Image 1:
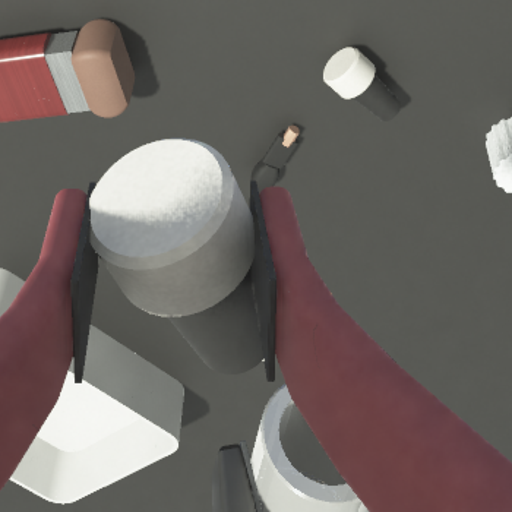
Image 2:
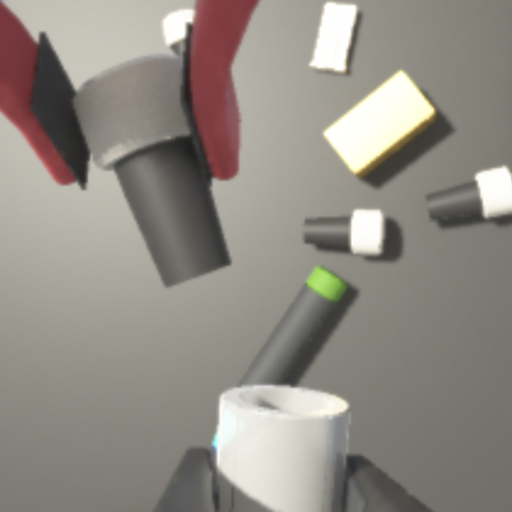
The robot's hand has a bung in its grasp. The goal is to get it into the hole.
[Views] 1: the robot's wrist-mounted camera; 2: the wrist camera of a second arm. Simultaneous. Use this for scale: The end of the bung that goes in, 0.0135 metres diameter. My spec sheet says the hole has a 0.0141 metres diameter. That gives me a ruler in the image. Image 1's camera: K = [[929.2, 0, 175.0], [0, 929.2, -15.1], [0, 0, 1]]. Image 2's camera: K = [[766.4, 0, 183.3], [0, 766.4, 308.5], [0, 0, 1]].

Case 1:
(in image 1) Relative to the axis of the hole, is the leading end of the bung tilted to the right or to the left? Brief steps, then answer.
Leading end at [235, 335]
30 mm back along its center line: [163, 210]
If it were straight, that would be at [263, 198]
The difference has a component of 91.3 px to the left
At about 8.25 px/mm, that's 91.3 / 8.25 = 11.1 mm
Its back end leans asin(11.1 / 30) = 22° that way, so its leading end points to the right
Answer: right
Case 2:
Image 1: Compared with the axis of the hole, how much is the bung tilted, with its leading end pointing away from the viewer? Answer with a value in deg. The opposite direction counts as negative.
9
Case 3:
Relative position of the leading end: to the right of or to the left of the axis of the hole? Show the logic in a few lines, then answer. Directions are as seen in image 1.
Leading end at [235, 335], hole at [326, 436]
Gap along the axis ≈ 17.3 mm
Pushed straight in, it lands at [222, 398]
Its miss has a component of 110.4 px to the left
Scale that way ≈ 6.85 px/mm
Offset = 110.4 / 6.85 = 16.1 mm
Answer: left
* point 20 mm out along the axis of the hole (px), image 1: [351, 364]
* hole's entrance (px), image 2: [285, 399]
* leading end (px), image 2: [198, 276]
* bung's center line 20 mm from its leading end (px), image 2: [155, 156]
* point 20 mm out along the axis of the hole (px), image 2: [294, 267]
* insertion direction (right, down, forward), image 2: [-0.06, 0.99, 0.12]
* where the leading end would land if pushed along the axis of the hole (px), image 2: [192, 382]
